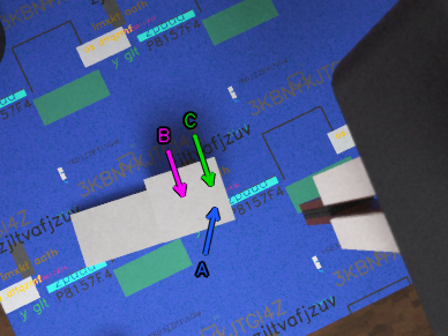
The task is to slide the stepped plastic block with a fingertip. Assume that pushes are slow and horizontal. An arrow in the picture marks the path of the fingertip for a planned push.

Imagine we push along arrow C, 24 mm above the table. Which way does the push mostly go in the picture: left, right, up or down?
down

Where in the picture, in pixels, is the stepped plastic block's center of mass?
(175, 208)

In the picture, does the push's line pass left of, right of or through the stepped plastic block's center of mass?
Right of it

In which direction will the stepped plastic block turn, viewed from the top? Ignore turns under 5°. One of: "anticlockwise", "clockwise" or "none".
clockwise
